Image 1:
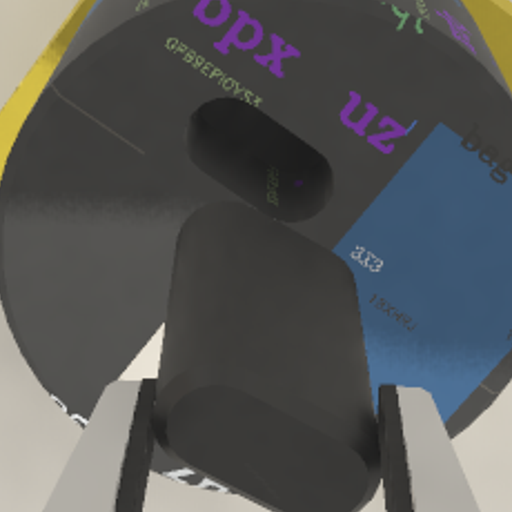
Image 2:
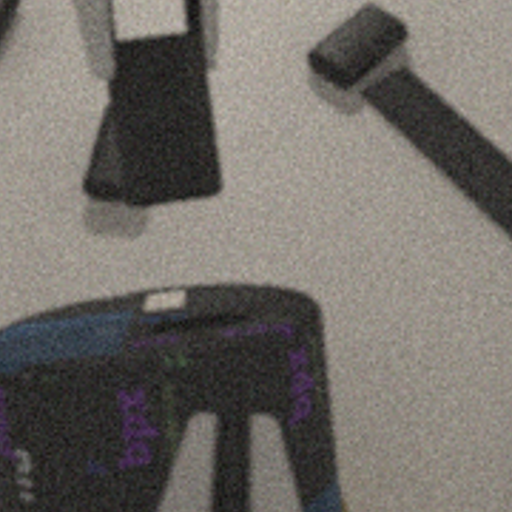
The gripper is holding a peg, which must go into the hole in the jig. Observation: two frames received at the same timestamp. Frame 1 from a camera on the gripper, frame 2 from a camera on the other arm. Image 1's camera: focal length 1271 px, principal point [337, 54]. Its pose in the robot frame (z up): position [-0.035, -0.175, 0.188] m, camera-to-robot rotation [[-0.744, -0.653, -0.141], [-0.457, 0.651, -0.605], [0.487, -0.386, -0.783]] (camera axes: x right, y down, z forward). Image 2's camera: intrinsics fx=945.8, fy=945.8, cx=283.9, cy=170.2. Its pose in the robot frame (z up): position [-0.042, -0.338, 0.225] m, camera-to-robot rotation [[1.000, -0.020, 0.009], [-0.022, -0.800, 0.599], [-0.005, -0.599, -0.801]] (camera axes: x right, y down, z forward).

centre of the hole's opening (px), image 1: [259, 160]
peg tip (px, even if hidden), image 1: [267, 263]
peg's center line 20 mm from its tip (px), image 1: [268, 374]
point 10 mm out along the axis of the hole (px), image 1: [257, 195]
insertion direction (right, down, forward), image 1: [-0.03, -0.29, 0.96]
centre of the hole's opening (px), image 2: [198, 322]
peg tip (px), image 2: [175, 201]
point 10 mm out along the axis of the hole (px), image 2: [192, 271]
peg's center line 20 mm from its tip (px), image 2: [160, 96]
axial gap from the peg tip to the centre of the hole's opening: 23.6 mm
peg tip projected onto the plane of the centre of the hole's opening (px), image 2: [188, 323]
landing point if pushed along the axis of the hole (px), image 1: [271, 172]
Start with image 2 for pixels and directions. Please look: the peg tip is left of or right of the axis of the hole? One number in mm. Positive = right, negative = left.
-1.9
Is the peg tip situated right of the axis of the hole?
no
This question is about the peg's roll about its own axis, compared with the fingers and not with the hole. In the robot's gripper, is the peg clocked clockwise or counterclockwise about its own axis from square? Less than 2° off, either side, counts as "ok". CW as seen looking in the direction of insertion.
clockwise
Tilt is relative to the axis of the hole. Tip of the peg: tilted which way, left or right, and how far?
1.7° to the right
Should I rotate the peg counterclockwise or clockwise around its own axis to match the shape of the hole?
clockwise
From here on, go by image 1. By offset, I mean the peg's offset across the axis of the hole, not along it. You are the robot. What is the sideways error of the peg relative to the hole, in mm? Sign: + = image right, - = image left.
+1.4 mm
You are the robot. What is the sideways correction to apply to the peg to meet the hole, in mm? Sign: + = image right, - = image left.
-1.4 mm
